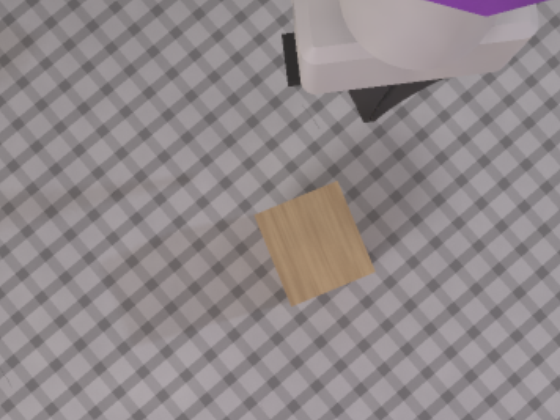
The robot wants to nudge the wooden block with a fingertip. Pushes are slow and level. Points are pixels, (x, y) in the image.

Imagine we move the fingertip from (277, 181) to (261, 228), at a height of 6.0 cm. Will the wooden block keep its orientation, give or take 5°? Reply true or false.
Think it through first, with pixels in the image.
In the image, it goes mostly down.
The center of mass is at (313, 246).
The push's line passes left of the center of mass.
Pushing down, left of the center of mass, turns it counterclockwise.
Answer: false
